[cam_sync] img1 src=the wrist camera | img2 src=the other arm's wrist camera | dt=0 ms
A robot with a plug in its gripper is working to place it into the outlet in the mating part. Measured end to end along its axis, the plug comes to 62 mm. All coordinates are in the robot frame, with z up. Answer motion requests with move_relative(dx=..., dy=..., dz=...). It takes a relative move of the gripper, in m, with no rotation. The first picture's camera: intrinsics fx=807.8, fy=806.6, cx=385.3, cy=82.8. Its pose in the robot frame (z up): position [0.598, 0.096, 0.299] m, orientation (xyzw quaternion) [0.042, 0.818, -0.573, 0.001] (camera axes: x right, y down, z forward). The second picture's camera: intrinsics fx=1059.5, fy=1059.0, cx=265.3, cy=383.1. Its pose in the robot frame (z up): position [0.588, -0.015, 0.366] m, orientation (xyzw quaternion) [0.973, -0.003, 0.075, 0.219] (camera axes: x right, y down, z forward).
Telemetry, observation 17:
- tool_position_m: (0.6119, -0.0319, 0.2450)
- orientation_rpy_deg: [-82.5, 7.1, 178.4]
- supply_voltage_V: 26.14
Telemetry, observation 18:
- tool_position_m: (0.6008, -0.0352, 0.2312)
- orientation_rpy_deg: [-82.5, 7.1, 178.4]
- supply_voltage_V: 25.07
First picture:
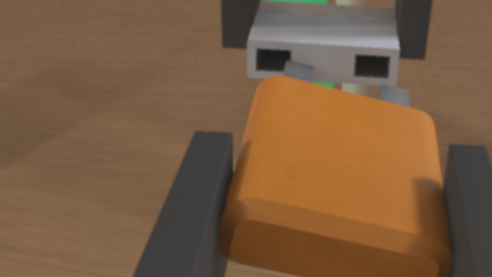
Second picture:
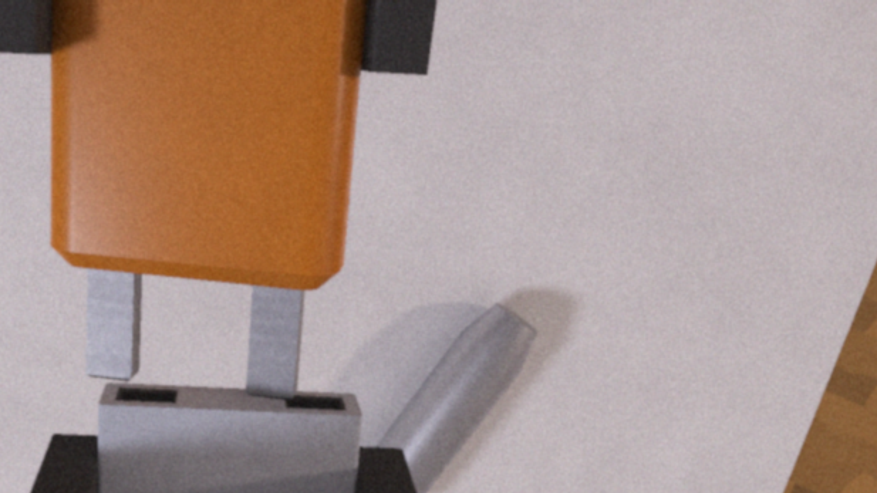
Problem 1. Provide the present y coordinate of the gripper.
-0.0352

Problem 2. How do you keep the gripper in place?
move_relative(dx=0.0000, dy=0.0000, dz=0.0000)

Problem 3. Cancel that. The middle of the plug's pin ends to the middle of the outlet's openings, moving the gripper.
move_relative(dx=0.0048, dy=0.0001, dz=0.0048)

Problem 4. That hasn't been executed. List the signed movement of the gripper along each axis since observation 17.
(-0.0111, -0.0033, -0.0138)
